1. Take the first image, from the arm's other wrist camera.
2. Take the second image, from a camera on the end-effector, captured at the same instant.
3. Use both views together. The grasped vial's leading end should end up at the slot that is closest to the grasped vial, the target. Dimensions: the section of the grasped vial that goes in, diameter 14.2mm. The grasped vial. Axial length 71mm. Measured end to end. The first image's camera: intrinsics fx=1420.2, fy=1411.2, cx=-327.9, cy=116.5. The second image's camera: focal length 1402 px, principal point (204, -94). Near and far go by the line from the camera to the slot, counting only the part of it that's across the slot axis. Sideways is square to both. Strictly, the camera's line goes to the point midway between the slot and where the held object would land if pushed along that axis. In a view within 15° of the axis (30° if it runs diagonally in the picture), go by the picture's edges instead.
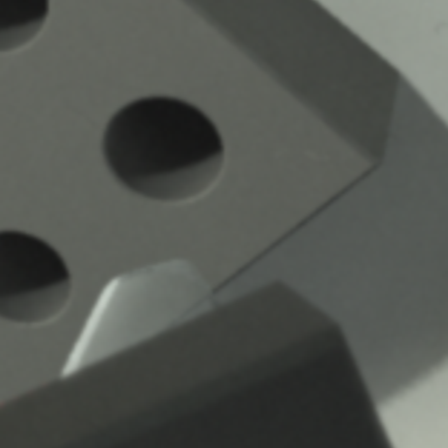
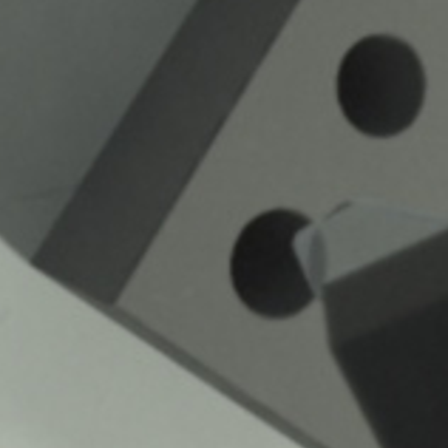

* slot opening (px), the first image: (163, 151)
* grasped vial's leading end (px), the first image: (182, 272)
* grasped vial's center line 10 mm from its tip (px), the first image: (165, 313)
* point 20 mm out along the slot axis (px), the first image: (129, 216)
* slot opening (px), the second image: (278, 263)
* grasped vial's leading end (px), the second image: (306, 243)
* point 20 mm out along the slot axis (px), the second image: (354, 289)
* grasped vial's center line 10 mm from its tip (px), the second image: (348, 256)
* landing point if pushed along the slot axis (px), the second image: (235, 221)
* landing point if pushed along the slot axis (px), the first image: (210, 203)
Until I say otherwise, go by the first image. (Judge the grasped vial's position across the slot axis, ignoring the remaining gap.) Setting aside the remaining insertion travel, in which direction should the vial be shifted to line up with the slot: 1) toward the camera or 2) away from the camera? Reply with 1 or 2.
1
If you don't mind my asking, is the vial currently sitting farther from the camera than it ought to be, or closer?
farther
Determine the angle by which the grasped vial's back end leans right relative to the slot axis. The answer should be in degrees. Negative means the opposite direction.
0
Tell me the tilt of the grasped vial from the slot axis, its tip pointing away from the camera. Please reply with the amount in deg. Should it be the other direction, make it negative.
0
